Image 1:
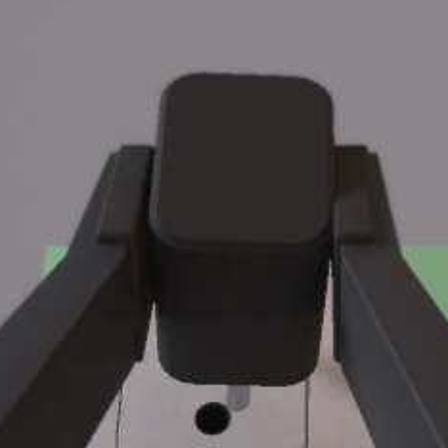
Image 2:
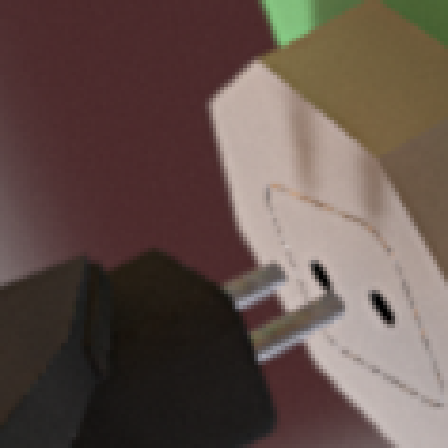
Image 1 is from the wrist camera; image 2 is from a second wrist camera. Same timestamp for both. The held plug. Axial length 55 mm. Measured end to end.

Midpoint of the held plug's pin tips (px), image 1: x=239, y=352
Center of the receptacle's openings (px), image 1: x=215, y=370
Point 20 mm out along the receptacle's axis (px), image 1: x=208, y=309
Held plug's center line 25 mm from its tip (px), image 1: x=241, y=272
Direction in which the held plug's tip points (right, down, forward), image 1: [-0.06, 0.62, 0.78]
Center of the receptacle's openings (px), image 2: x=350, y=291
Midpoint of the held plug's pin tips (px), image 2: x=308, y=286
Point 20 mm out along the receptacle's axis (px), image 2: x=243, y=355
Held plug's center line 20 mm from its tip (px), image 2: x=196, y=345
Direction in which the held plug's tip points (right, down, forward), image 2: [0.86, -0.45, 0.23]
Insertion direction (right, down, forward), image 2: [0.85, -0.50, 0.20]
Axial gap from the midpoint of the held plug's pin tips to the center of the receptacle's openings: 0.61 cm
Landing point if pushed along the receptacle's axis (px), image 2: x=341, y=267
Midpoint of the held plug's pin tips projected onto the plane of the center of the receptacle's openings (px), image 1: x=240, y=370
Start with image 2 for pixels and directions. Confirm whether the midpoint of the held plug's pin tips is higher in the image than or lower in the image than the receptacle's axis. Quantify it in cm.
Higher, 0.39 cm
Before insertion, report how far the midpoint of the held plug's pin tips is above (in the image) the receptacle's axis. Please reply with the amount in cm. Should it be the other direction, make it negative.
0.39
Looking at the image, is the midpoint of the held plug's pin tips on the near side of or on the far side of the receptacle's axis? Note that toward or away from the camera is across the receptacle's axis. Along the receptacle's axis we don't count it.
Near side
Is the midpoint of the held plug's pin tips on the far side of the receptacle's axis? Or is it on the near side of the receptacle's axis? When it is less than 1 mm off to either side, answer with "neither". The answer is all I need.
Near side
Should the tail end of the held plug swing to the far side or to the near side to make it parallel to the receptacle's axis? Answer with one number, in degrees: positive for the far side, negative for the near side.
2
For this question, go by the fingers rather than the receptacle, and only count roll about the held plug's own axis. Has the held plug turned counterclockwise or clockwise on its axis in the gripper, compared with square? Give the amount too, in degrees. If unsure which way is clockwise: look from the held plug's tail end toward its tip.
0 degrees
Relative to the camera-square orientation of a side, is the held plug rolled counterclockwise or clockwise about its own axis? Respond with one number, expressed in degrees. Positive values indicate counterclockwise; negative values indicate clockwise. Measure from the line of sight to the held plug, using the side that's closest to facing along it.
-26
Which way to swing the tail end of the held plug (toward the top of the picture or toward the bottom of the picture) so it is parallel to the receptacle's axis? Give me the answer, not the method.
Down
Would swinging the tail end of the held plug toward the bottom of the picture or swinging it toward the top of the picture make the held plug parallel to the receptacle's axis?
Down
